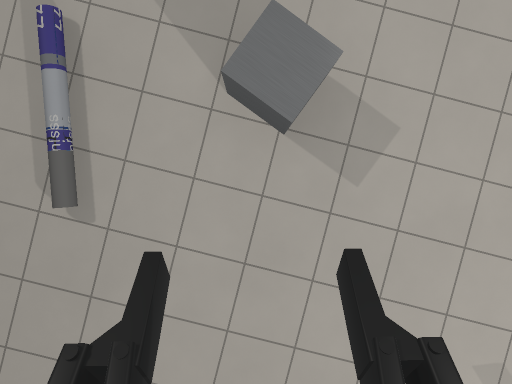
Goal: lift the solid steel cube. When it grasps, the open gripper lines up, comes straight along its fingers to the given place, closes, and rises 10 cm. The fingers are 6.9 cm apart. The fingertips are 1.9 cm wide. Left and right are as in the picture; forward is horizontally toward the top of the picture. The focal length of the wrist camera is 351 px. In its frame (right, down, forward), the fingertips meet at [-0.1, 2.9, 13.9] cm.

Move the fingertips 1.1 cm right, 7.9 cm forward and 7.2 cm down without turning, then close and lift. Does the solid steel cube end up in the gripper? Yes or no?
No
